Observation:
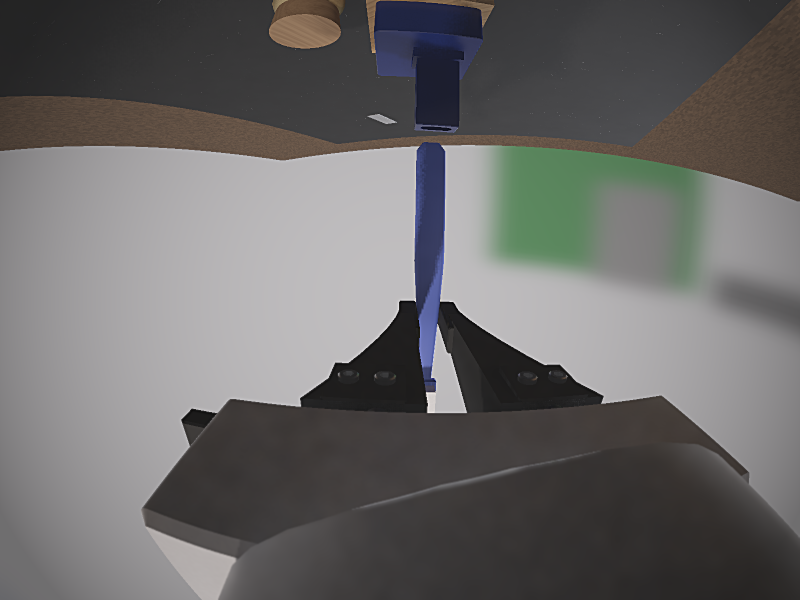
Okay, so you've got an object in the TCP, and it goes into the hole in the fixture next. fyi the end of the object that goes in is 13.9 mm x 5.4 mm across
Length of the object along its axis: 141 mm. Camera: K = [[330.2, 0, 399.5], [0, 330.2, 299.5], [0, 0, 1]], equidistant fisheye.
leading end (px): (431, 143)
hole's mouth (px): (435, 128)
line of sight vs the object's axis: 70°
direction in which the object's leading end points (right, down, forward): [0.02, -0.99, -0.12]
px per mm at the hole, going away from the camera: 0.5
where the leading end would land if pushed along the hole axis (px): (431, 128)

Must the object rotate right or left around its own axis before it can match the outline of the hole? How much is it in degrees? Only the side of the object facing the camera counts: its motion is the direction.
right, 2°

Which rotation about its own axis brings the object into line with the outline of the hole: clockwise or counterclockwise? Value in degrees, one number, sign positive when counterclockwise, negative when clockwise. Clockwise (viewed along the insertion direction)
-2

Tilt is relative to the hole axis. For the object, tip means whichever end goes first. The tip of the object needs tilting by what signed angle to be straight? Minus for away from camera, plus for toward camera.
+8°

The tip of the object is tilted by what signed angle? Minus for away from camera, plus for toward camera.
-8°

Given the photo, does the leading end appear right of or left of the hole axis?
left

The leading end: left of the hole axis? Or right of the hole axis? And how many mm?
left, 2.2 mm
